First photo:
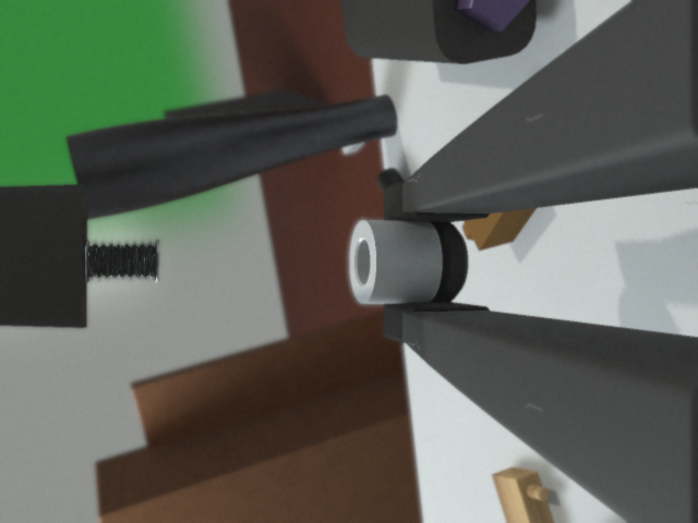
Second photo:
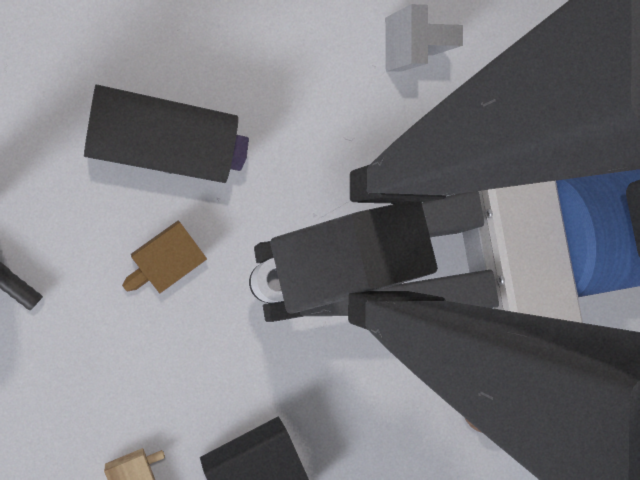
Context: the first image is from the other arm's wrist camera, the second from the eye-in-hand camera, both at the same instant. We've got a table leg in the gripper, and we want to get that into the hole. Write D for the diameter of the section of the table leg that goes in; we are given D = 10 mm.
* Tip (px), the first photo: (159, 260)
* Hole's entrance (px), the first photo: (362, 261)
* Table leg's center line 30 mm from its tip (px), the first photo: (8, 260)
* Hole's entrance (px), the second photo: (278, 279)
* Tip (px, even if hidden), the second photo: (304, 270)
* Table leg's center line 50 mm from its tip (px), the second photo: (344, 258)
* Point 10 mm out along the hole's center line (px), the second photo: (283, 277)
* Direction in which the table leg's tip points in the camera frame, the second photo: [-0.27, 0.12, 0.95]
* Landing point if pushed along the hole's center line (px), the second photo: (278, 279)
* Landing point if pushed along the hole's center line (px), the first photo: (362, 261)
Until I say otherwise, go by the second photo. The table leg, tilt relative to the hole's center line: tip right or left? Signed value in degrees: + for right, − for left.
0
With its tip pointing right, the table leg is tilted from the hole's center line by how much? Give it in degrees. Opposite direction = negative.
0
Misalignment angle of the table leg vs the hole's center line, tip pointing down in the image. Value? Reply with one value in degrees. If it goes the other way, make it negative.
0
